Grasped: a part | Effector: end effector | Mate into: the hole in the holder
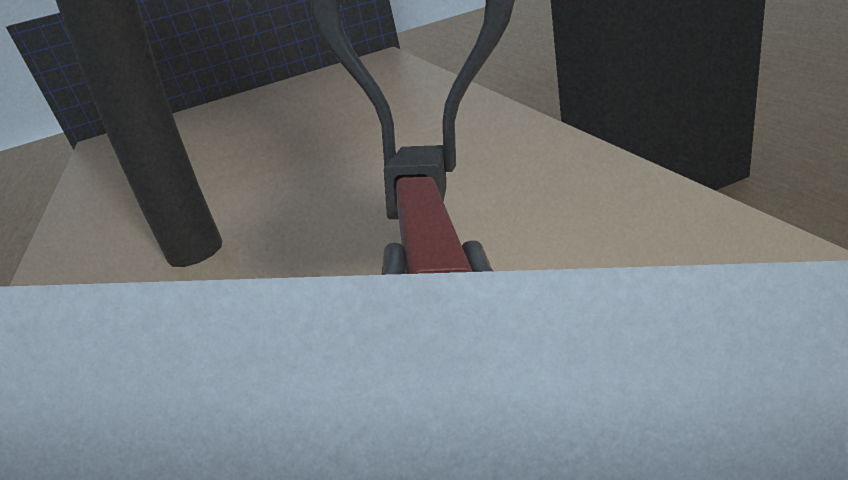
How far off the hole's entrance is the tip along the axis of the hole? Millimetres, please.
Hard to tell from nearly end-on: about 0 to 19 mm. A look from the side would settle it.
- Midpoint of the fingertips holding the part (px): (433, 251)
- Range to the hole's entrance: 18.9 cm
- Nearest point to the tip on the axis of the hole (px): (408, 200)
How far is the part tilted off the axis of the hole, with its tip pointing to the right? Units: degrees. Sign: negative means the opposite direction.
-9
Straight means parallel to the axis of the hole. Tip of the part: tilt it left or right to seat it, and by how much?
Right by 9°
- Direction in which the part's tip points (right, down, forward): [-0.08, -0.32, 0.94]
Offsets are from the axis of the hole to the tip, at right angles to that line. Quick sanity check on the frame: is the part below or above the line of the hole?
Above
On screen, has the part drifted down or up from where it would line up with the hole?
Up
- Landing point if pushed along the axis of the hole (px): (419, 187)
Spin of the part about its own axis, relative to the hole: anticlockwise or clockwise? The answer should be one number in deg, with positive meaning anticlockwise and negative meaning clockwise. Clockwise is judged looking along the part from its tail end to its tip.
-2
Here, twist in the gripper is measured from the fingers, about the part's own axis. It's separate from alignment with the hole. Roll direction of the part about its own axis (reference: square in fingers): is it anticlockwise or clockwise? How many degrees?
0°
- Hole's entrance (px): (412, 192)
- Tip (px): (416, 195)
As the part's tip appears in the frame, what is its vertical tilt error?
Tip tilted up
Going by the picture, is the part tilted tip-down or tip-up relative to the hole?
tip-up
